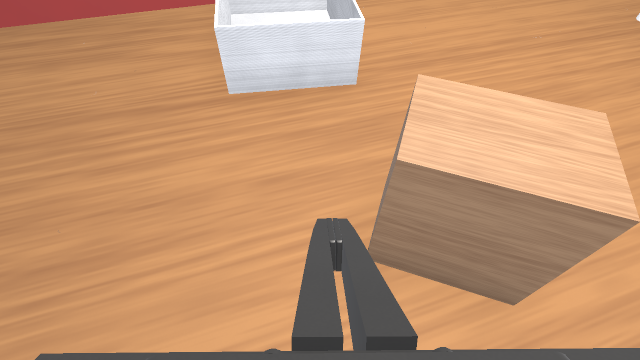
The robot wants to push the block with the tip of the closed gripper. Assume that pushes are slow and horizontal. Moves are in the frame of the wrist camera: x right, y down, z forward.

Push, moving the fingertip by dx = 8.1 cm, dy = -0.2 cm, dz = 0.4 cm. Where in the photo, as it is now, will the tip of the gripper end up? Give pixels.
[509, 225]

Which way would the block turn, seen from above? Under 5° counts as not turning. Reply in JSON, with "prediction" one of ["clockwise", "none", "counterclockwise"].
{"prediction": "counterclockwise"}

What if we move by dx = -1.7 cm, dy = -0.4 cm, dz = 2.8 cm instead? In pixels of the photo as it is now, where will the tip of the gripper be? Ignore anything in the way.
[297, 215]

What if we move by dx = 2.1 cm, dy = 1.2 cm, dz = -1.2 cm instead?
[383, 265]

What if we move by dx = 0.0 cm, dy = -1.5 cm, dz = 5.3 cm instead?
[328, 192]

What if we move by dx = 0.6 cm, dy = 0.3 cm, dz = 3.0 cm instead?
[340, 228]

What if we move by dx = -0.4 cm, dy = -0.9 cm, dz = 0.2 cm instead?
[323, 209]

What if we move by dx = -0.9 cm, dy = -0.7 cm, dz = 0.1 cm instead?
[310, 215]

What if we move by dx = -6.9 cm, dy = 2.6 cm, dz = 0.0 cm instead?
[176, 289]

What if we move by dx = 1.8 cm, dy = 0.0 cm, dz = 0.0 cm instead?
[371, 231]
